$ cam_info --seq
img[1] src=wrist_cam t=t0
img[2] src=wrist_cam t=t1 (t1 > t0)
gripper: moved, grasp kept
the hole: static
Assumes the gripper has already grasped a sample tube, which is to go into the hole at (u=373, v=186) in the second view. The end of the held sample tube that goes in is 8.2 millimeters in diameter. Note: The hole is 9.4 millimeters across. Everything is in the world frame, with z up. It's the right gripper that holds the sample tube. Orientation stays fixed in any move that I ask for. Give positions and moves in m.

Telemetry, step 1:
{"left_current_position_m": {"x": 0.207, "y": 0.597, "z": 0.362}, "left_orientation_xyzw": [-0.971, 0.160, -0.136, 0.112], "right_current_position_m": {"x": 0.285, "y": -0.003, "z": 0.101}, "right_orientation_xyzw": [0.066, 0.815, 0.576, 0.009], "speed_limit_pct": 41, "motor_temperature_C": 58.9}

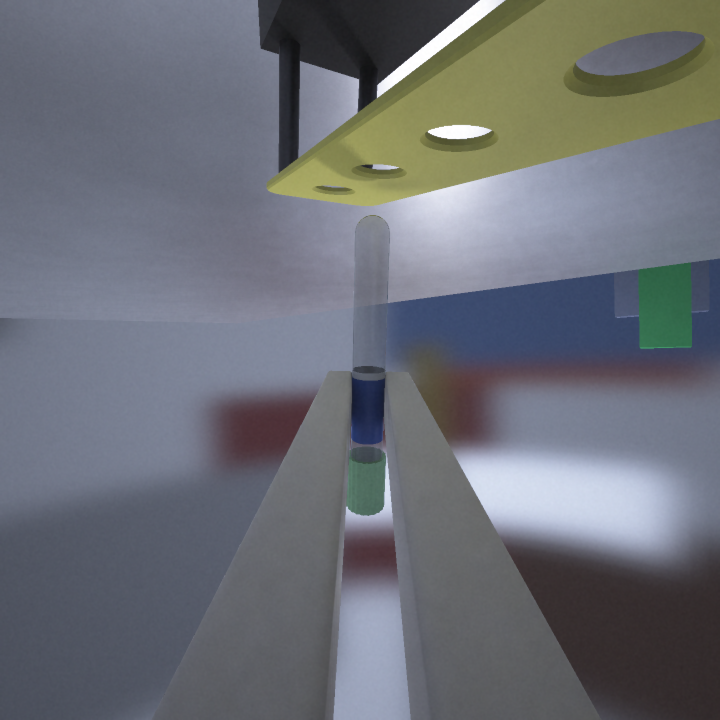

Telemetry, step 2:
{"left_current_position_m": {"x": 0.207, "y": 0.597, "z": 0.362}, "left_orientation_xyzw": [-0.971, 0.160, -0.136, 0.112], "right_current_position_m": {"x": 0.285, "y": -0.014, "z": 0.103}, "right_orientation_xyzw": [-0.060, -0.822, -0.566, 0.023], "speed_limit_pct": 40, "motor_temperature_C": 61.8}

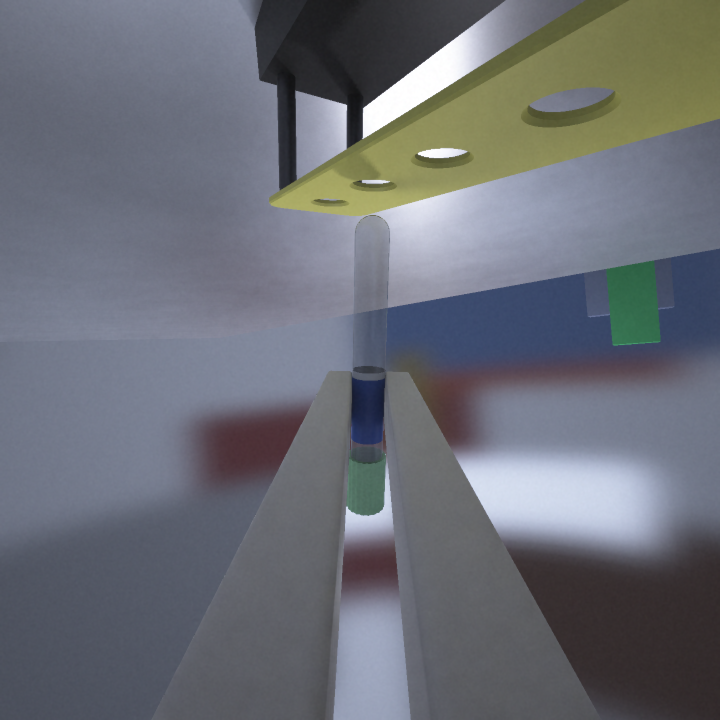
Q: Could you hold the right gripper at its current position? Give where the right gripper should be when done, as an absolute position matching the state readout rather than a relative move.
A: {"x": 0.285, "y": -0.014, "z": 0.103}
